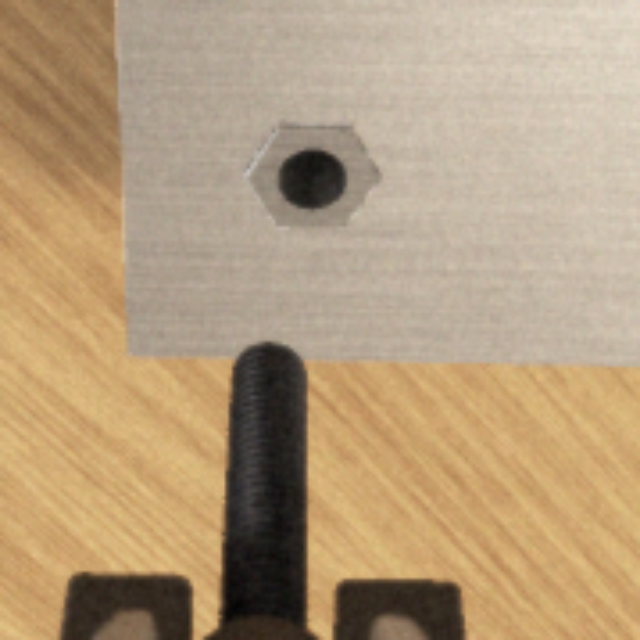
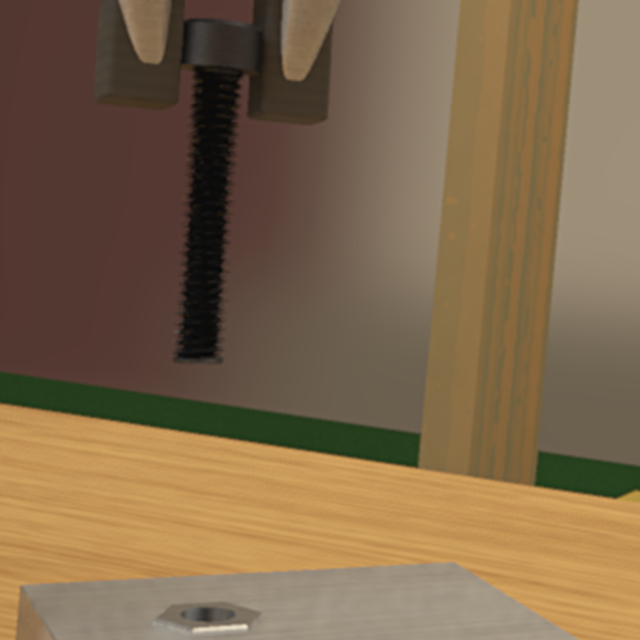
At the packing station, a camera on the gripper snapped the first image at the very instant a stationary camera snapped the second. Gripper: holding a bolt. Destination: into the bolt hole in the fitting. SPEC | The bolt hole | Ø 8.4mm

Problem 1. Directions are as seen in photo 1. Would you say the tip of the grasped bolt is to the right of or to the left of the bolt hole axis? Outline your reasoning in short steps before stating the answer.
Tip at [269, 372], bolt hole at [312, 179]
Gap along the axis ≈ 39.0 mm
Pushed straight in, it lands at [272, 170]
Its miss has a component of 39.5 px to the left
Scale that way ≈ 8.43 px/mm
Offset = 39.5 / 8.43 = 4.7 mm
Answer: Left
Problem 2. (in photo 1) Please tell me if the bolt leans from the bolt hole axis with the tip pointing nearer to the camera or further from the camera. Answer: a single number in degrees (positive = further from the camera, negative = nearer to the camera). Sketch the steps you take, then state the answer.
If it were straight, the bolt would be seen about 38° from end-on
It's seen about 34° from end-on
Its tail end leans 38 - 34 = 4° nearer to the camera, so its tip points further from the camera
Answer: 4
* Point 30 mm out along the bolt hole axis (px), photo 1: [313, 330]
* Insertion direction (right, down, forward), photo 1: [0.04, -0.64, 0.77]
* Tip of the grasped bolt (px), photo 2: [197, 362]
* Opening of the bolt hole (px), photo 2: [208, 614]
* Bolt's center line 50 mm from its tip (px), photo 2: [219, 40]
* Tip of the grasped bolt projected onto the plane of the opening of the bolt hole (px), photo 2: [175, 614]
